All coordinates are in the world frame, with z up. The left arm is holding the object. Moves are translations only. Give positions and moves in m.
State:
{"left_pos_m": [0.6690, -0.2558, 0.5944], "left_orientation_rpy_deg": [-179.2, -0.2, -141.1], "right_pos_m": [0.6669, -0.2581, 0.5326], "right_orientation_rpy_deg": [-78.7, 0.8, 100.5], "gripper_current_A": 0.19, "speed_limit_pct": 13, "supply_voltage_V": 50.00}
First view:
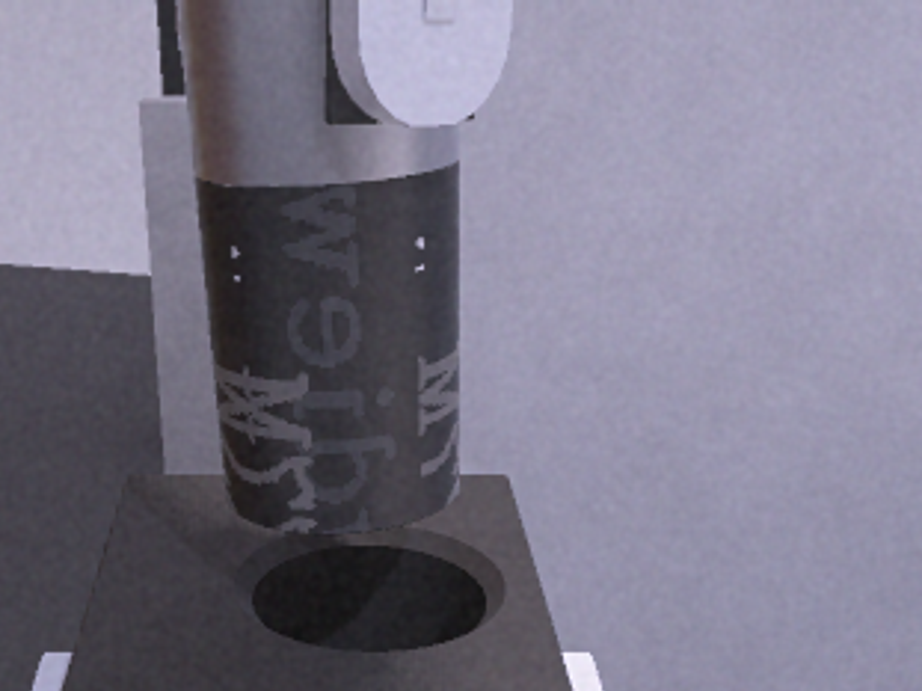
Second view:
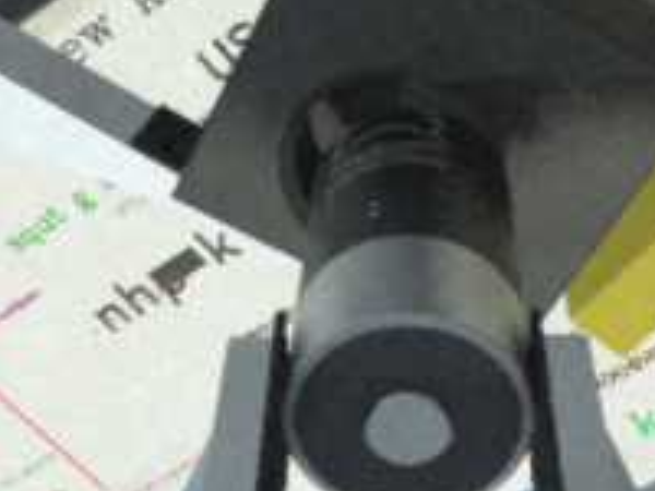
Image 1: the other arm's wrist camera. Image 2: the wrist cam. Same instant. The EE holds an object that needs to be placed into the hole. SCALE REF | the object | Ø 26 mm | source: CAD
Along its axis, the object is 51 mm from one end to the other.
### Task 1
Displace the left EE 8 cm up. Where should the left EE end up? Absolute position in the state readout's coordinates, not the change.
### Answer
[0.6690, -0.2558, 0.6744]

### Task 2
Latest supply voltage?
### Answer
50.00 V
